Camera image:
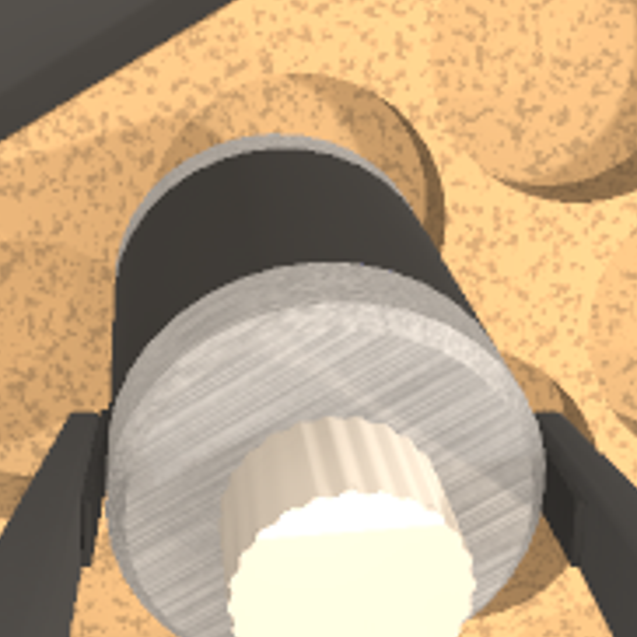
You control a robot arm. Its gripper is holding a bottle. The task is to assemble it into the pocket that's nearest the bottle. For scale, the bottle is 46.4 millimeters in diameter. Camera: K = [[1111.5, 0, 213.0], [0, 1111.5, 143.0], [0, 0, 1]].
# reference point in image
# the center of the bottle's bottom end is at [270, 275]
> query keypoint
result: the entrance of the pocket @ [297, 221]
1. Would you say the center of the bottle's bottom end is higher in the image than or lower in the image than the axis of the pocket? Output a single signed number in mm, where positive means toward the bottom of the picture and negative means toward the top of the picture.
5.6

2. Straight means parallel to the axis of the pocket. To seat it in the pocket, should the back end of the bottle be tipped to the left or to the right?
left

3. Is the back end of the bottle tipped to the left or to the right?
right

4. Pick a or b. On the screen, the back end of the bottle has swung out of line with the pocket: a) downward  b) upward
a

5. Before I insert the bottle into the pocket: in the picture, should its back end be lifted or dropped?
Lifted

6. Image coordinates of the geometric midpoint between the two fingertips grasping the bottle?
[313, 437]

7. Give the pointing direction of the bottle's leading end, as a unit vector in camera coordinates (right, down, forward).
[-0.06, -0.33, 0.94]

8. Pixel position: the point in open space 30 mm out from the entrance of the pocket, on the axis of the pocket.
[314, 265]

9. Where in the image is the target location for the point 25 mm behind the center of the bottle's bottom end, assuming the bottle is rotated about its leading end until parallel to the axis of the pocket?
[280, 324]

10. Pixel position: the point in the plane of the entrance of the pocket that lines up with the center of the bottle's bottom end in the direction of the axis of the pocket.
[265, 255]
